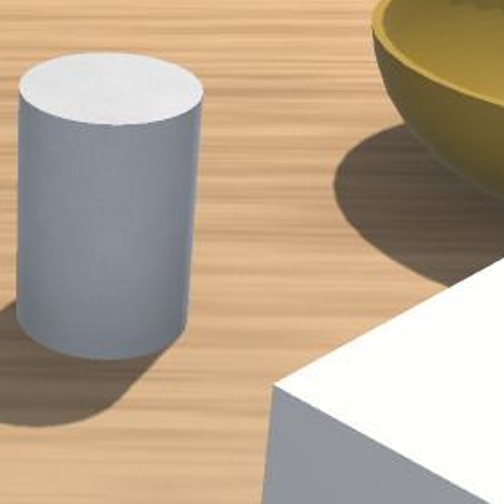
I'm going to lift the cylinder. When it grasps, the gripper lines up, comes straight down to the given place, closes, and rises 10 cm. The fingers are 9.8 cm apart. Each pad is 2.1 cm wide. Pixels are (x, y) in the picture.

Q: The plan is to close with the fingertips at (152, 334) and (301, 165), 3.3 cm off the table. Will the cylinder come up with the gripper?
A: No.
